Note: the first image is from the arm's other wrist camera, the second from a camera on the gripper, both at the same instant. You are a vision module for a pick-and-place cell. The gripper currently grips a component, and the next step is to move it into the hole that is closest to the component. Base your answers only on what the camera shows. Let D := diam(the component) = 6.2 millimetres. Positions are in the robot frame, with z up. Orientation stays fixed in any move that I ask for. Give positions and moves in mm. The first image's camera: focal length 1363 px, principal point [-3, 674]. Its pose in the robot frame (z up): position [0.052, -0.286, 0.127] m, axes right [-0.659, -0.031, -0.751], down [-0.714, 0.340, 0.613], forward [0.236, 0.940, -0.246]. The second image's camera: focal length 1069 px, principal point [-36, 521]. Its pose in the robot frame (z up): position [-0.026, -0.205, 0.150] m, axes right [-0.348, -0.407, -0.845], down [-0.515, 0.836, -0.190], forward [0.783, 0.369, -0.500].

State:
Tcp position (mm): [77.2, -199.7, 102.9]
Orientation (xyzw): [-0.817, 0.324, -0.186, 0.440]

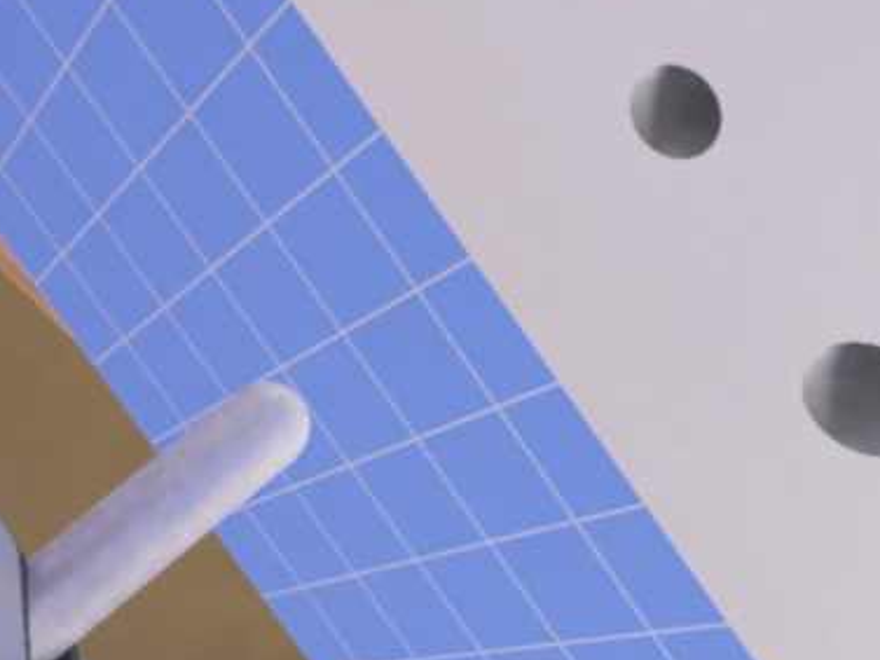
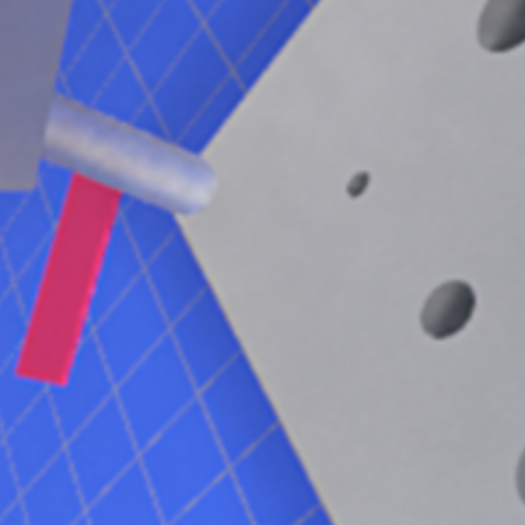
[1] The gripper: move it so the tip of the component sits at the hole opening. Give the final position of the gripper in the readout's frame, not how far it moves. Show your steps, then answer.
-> Now at [77.2, -199.7, 102.9]
Move by [-1.0, 0.3, -41.3]
x: 77.2 - 1.0 = 76.2
y: -199.7 + 0.3 = -199.4
z: 102.9 - 41.3 = 61.6
Answer: [76.2, -199.4, 61.6]
